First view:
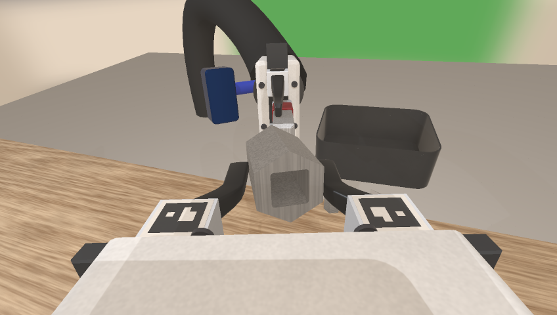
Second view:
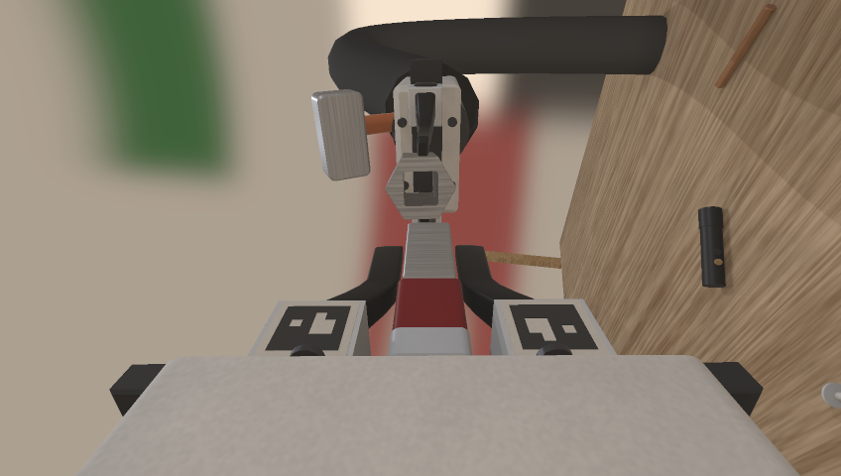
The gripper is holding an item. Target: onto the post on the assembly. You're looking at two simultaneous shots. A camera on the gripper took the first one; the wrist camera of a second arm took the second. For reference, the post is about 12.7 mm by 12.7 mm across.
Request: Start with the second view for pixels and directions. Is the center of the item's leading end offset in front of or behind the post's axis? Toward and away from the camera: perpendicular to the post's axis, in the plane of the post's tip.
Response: In front

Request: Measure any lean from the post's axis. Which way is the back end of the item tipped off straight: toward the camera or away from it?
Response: The back end is tipped away from the camera.

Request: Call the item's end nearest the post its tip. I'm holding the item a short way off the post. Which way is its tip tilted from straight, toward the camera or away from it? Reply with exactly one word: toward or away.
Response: toward

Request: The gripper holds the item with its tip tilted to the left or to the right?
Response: The tip is tilted to the right.

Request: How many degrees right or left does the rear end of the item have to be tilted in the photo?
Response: 3° right.

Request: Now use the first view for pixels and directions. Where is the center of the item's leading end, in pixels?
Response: [272, 153]

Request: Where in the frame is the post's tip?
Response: [283, 135]

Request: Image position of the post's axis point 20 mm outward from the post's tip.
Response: [284, 149]

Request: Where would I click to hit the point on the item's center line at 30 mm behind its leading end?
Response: [287, 183]

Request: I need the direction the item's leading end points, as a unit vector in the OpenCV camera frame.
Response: [-0.19, -0.36, 0.91]

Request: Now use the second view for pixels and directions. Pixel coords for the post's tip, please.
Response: [429, 238]

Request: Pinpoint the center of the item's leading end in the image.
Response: [420, 188]

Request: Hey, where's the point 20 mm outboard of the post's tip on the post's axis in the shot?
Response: [428, 213]

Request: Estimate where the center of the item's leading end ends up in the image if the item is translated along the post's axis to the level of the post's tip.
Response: [419, 222]

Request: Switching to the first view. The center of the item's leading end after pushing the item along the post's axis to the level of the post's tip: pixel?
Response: [273, 131]
